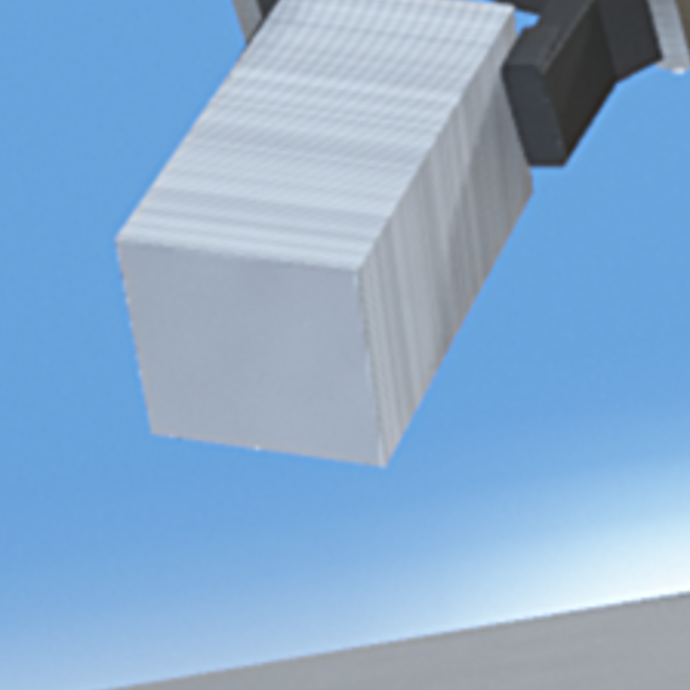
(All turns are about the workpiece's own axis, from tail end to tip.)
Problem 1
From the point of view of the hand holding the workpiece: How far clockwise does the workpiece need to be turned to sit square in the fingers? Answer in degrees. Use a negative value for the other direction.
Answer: 9
